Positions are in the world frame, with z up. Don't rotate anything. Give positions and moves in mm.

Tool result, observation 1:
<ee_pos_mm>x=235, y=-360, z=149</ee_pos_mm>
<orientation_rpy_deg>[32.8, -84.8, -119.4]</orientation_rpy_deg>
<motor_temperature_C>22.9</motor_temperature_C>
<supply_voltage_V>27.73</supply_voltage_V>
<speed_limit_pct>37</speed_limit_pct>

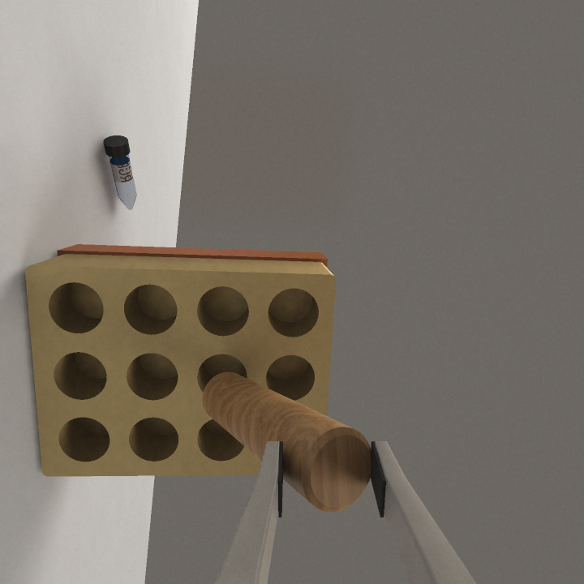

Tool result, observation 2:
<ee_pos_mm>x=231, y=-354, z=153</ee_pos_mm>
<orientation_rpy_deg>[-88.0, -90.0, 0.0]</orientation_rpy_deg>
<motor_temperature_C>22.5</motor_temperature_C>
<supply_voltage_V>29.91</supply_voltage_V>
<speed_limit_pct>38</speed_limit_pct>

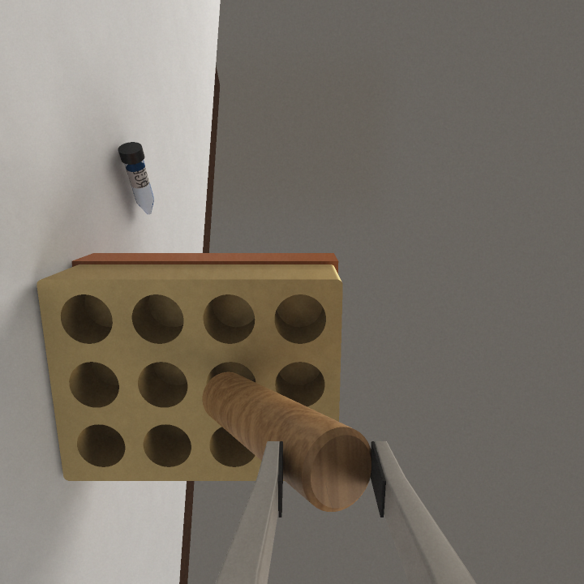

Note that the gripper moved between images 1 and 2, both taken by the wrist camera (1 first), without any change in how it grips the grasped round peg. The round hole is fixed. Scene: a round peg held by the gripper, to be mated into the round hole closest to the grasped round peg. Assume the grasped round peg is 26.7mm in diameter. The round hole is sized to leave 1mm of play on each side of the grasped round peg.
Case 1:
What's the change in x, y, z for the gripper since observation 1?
x=-4, y=6, z=4
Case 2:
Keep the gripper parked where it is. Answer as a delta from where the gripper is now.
x=0, y=0, z=0
